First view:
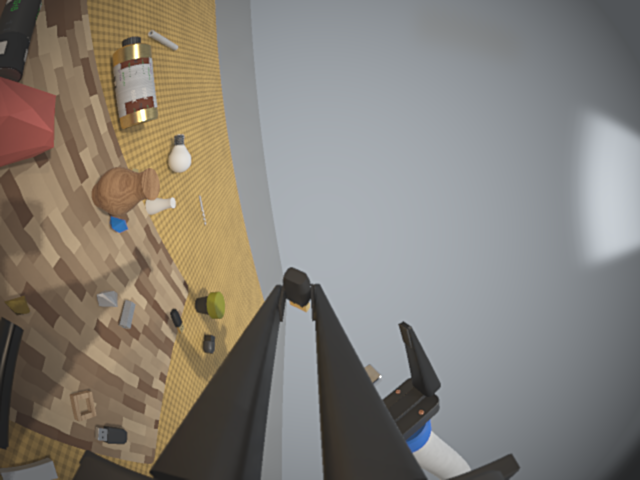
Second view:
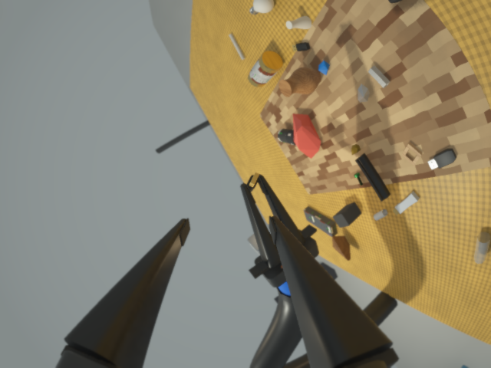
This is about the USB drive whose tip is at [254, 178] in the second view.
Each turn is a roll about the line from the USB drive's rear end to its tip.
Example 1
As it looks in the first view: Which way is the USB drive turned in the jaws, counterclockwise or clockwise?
Clockwise
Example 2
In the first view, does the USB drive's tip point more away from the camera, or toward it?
Away
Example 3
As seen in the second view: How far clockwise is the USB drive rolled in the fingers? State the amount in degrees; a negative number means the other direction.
-29.5
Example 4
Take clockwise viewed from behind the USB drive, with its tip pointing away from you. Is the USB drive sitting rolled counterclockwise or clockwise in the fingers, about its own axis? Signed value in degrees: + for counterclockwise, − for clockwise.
-29.5
